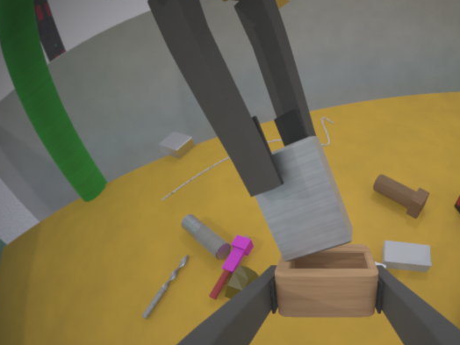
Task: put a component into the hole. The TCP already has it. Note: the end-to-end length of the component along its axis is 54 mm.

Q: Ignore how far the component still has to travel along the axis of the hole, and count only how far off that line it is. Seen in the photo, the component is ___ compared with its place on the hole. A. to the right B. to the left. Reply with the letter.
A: B
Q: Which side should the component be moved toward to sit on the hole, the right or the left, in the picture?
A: right
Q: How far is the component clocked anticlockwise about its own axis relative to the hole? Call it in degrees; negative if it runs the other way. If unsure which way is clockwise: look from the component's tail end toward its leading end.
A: -7
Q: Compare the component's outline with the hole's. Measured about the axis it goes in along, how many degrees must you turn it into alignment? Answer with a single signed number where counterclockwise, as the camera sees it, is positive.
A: +7 degrees
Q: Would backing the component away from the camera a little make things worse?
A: Yes
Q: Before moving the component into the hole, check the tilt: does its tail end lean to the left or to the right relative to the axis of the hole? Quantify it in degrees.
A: left, 21°
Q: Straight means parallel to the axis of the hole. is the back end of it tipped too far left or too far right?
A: left
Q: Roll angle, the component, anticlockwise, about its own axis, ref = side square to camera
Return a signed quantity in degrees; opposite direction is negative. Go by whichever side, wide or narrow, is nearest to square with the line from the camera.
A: -16
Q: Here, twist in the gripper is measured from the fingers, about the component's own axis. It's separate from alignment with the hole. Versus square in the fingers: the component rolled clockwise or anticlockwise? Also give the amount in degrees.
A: anticlockwise, 26°
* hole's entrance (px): (329,259)
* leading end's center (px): (320,246)
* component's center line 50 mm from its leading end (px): (283,156)
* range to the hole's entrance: 14.9 cm
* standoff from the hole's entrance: 6.6 mm
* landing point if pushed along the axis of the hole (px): (320,257)
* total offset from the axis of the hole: 5.3 mm
